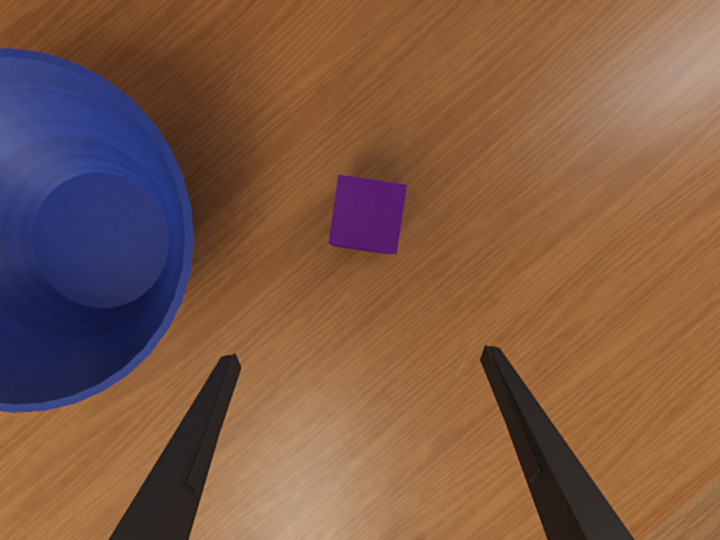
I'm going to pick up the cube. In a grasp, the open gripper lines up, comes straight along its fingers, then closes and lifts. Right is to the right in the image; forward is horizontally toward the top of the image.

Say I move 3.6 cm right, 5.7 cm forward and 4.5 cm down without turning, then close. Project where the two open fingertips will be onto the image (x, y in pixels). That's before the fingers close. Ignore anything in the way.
(342, 221) and (517, 215)

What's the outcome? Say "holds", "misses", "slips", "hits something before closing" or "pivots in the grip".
hits something before closing

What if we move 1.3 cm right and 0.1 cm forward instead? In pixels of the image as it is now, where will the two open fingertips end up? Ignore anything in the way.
(274, 358) and (517, 350)

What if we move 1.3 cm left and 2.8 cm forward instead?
(201, 284) and (446, 277)

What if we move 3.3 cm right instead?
(329, 360) and (570, 352)
